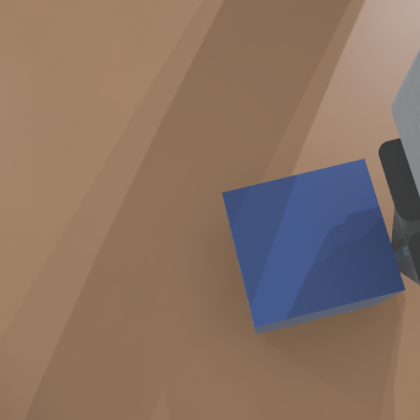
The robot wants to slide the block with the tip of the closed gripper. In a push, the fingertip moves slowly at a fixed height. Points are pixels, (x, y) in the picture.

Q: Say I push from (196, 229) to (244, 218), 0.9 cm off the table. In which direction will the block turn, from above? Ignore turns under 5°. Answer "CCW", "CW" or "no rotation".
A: CW
